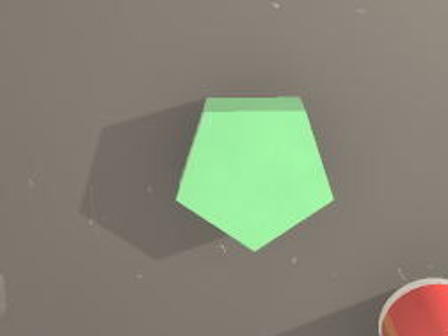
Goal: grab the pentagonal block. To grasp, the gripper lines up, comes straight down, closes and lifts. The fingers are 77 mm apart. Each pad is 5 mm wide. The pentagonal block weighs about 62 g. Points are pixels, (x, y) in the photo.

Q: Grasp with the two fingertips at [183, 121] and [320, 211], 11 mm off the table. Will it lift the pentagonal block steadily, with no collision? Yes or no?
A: Yes
